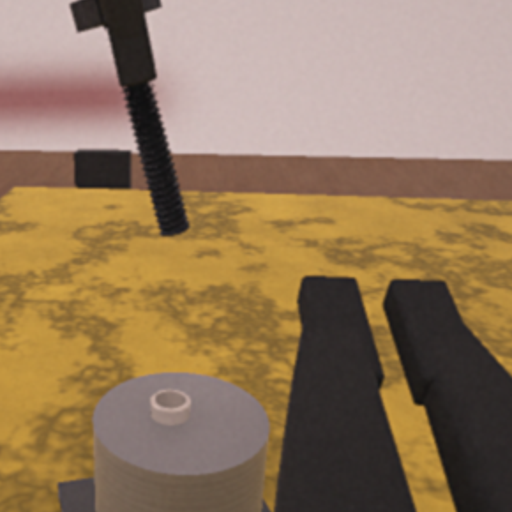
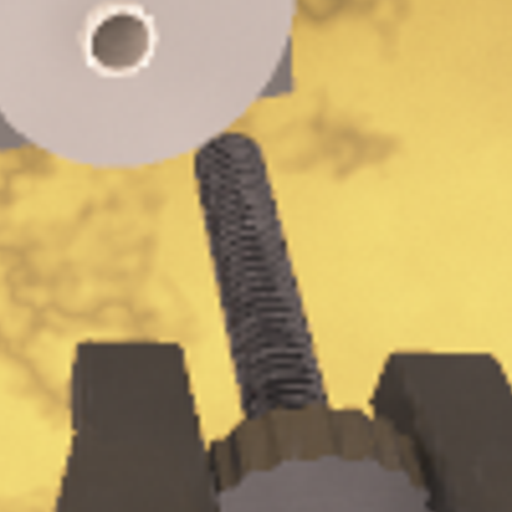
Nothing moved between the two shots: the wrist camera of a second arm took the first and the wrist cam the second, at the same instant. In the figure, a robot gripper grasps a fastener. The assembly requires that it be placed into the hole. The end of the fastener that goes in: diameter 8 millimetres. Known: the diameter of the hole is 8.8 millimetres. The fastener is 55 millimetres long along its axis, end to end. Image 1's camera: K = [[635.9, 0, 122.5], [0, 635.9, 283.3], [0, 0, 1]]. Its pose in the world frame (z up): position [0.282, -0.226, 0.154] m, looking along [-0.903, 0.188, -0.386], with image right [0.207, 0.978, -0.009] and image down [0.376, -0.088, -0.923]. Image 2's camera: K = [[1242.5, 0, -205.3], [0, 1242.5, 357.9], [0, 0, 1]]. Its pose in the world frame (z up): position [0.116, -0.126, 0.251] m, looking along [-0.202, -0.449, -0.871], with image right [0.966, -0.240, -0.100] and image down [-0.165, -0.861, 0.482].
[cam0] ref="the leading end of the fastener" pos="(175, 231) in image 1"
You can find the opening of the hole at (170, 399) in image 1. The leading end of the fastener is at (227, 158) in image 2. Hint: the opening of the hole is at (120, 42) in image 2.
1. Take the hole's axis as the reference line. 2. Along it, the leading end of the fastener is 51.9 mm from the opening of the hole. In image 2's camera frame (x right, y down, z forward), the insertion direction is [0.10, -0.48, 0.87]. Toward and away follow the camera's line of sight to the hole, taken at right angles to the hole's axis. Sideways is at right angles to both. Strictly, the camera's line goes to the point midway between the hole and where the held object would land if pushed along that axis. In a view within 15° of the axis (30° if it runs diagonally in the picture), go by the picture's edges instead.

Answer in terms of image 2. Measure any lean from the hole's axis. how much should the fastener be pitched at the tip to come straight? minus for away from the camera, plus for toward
-12°
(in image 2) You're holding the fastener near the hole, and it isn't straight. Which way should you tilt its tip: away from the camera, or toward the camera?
away
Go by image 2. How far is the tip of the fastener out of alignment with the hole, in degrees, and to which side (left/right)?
9 degrees, right
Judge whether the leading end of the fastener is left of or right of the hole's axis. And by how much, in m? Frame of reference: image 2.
Right, 0.005 m
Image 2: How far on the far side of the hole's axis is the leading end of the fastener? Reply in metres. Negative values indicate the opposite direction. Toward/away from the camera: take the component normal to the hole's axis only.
+0.003
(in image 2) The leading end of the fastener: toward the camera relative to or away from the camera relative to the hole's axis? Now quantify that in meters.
Away, 0.003 m
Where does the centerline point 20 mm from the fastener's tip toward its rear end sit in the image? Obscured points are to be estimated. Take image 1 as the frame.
(154, 151)
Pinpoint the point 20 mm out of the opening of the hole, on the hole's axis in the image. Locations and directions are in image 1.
(172, 336)
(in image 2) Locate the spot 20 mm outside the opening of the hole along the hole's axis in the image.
(138, 79)
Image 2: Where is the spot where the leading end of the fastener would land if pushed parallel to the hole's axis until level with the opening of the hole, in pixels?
(158, 44)
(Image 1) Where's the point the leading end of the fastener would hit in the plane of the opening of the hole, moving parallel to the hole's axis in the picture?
(170, 411)
